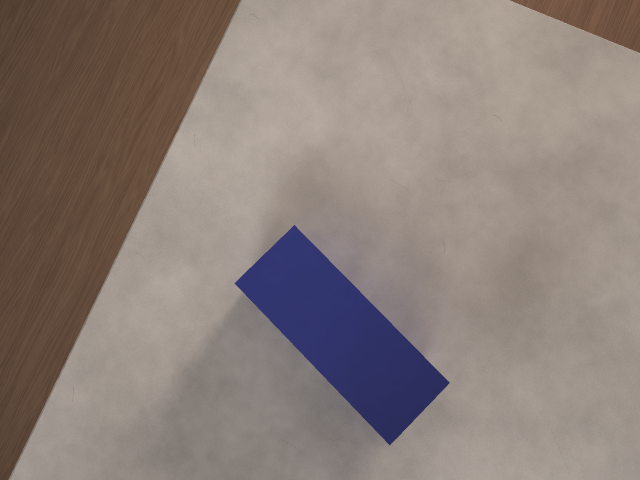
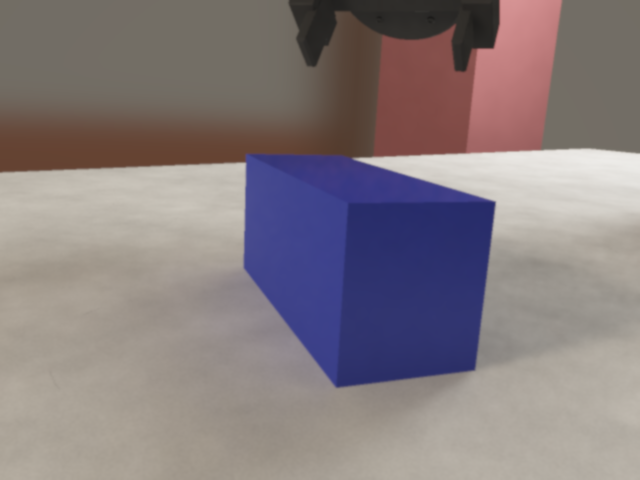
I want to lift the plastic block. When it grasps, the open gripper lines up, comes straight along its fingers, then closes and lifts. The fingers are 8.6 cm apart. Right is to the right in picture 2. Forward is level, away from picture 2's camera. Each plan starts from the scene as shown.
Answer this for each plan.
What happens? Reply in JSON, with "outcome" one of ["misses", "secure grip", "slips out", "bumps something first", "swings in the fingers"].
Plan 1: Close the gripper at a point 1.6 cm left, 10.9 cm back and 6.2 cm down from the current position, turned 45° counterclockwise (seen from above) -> {"outcome": "secure grip"}
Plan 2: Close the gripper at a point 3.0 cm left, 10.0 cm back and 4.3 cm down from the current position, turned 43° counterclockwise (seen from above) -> {"outcome": "misses"}
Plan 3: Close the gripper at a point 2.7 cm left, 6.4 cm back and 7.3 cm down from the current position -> {"outcome": "slips out"}
